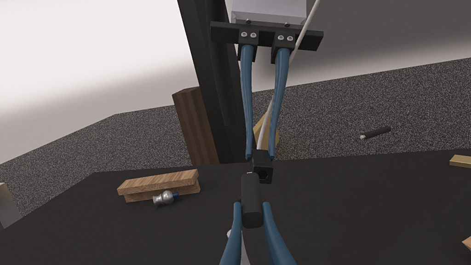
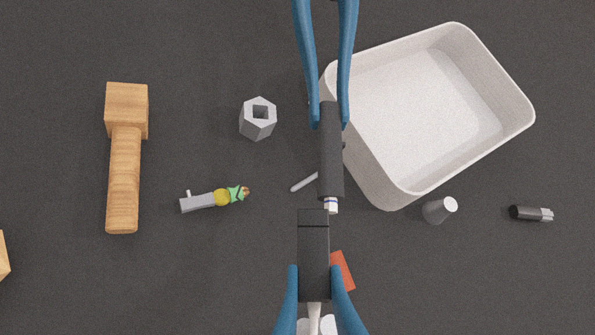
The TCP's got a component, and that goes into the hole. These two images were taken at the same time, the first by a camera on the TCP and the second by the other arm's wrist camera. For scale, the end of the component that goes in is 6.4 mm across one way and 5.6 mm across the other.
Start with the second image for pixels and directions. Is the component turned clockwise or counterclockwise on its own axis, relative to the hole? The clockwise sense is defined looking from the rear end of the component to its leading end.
Counterclockwise

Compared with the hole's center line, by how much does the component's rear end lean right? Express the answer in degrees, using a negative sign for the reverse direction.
1
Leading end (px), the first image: (249, 175)
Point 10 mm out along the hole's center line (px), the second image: (312, 191)
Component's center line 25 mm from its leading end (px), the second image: (330, 162)
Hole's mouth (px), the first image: (262, 175)
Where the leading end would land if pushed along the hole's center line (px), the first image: (249, 175)

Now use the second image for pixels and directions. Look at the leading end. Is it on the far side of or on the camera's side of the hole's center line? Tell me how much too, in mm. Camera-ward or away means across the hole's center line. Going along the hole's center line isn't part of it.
1.9 mm to the far side
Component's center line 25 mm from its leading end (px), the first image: (250, 192)

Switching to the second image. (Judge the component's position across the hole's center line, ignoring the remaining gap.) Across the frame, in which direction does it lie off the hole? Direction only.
right

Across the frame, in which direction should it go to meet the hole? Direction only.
left
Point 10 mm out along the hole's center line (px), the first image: (263, 181)
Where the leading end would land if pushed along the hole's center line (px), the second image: (331, 213)
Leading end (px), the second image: (331, 212)
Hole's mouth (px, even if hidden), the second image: (312, 212)

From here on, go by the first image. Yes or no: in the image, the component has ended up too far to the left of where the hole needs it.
Yes

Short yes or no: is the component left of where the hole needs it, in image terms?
Yes
